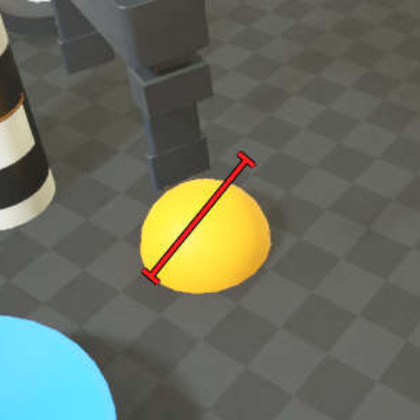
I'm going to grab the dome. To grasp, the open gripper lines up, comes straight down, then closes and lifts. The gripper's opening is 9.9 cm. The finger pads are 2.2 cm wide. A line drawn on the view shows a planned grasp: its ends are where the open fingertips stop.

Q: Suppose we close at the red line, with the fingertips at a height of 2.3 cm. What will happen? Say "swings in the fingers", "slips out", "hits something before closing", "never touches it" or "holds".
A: slips out
